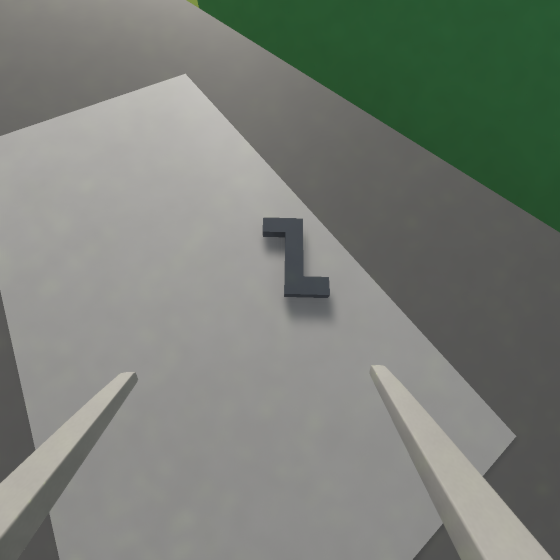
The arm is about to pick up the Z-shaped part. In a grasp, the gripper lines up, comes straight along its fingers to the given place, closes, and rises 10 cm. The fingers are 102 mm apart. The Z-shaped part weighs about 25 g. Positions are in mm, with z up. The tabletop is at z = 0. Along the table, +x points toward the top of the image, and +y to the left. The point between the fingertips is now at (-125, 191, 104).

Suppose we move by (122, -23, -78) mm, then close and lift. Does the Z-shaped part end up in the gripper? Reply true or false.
false

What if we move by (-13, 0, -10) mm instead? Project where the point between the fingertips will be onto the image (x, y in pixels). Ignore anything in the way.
(255, 402)

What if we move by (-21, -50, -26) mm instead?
(354, 413)

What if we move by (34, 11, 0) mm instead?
(235, 297)

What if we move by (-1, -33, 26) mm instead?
(349, 378)

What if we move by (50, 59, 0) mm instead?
(146, 268)

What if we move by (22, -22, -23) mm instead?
(298, 329)

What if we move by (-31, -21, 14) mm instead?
(310, 478)

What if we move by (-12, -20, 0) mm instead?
(302, 403)
